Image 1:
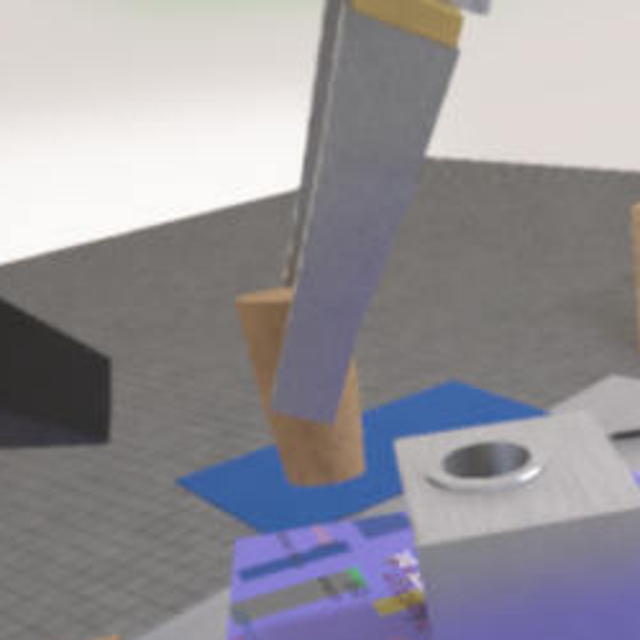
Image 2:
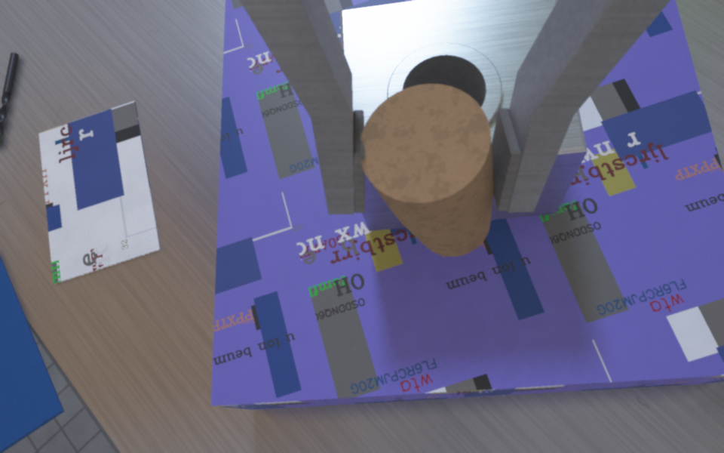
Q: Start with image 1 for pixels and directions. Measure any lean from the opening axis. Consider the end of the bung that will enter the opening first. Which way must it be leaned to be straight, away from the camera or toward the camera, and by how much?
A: Away from the camera, 7.5°
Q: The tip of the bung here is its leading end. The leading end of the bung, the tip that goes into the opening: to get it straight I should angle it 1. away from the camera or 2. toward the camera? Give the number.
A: 1
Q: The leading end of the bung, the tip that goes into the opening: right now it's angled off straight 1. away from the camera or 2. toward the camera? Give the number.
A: 2
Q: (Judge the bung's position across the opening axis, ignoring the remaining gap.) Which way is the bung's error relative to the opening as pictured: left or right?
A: Left
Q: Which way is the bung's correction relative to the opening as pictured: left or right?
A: Right
